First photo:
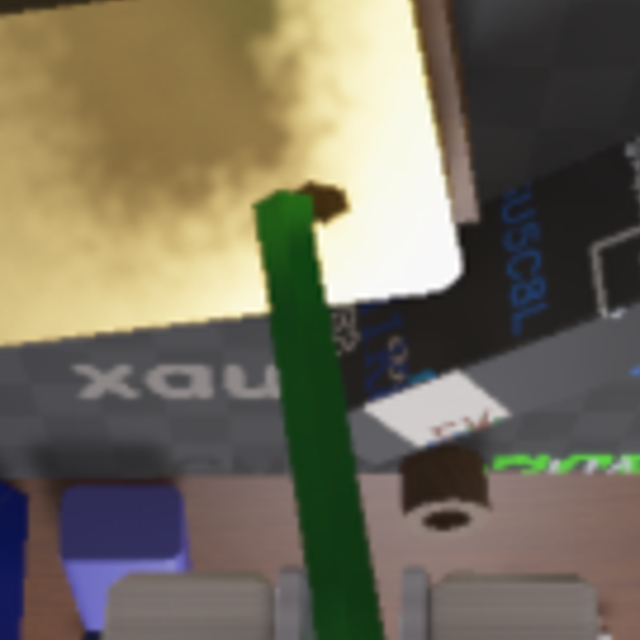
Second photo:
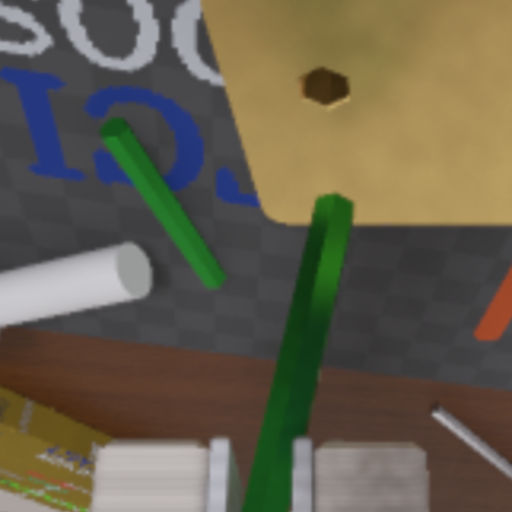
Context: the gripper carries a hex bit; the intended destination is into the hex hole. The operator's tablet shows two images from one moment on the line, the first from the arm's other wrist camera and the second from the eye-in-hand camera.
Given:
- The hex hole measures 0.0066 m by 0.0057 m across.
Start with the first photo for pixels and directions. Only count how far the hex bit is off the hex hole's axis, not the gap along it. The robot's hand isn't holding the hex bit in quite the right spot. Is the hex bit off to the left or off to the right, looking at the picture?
It's off to the left.

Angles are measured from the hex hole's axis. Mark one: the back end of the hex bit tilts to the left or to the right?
right

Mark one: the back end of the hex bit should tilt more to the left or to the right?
left

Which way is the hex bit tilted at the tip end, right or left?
Left

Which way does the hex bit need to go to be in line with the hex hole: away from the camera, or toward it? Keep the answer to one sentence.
It needs to go away from the camera.
